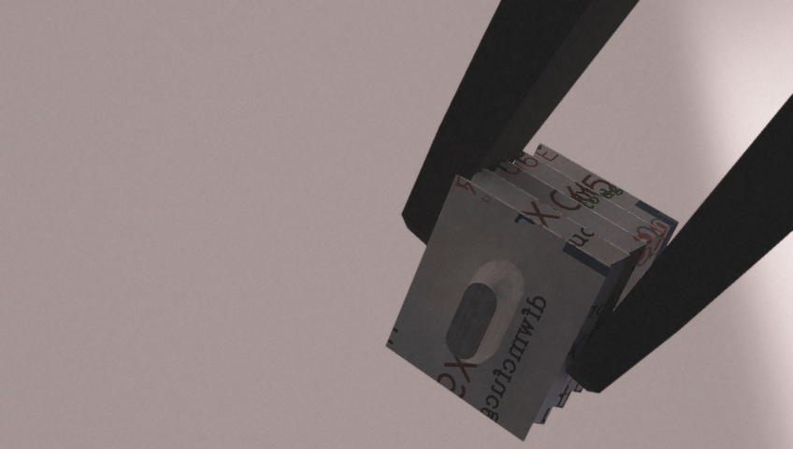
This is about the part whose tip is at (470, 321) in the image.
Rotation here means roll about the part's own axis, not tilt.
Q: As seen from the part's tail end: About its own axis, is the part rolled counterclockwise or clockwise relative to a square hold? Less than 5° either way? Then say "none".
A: Clockwise
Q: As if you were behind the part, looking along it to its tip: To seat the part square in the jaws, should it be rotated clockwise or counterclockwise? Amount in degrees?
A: Counterclockwise, 10.8°
